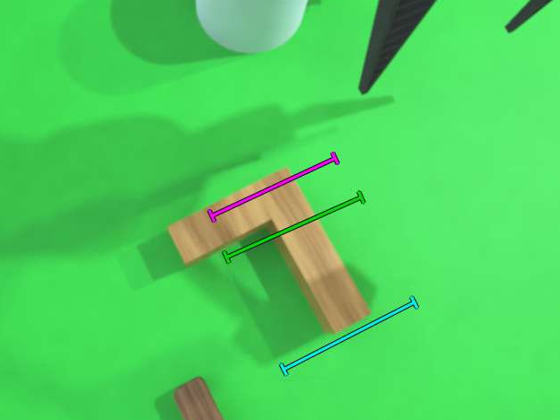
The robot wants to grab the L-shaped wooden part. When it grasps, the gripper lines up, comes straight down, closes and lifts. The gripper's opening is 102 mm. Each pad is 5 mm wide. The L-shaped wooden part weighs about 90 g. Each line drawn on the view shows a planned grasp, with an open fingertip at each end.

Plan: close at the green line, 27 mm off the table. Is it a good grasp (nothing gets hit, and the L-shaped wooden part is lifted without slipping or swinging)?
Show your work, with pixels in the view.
Open fingertips: (226, 257) and (361, 197)
Way in: clear.
The fingers overlap it by 3 mm from their tips.
Width at the pads: 27 mm
Once gripped, the pads press on it head-on.
Weight: about 90 g
Center of mass: (273, 241), 17 mm horizontally from the middle of where it's gripped
The pads can hold that.
Answer: Yes.
